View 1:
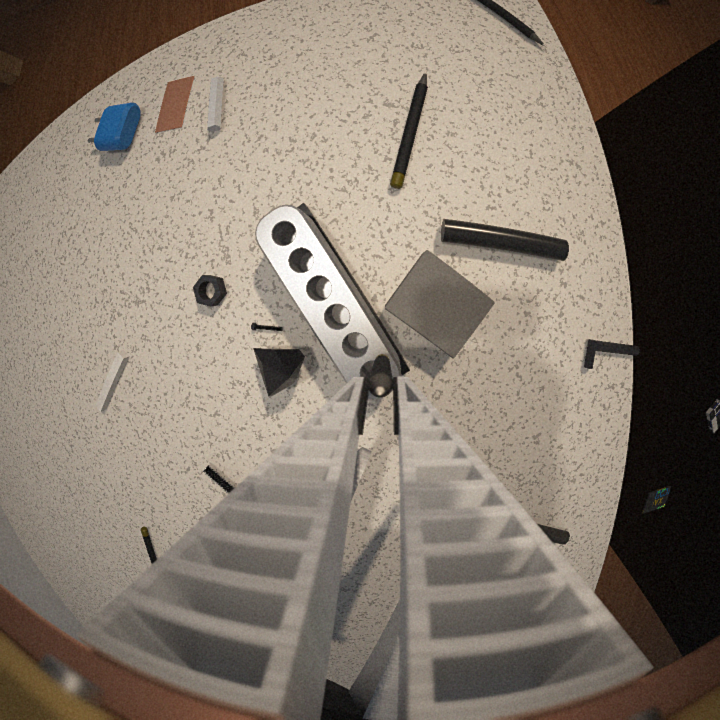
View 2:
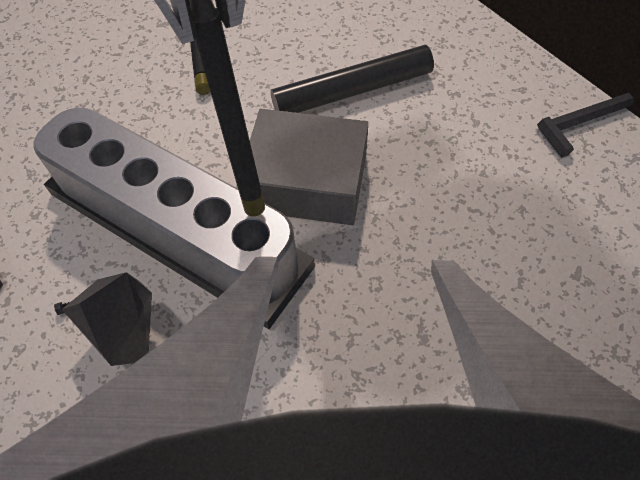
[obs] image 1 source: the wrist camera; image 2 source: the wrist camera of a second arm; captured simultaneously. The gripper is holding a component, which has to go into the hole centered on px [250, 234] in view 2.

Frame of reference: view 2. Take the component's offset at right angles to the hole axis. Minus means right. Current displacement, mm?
-3.6 mm

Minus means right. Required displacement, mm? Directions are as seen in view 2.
3.6 mm

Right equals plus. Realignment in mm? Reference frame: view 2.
-3.6 mm

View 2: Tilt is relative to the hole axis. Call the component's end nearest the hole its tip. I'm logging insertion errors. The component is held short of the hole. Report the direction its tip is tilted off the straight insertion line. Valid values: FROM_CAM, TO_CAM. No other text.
TO_CAM

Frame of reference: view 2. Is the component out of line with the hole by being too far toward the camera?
No
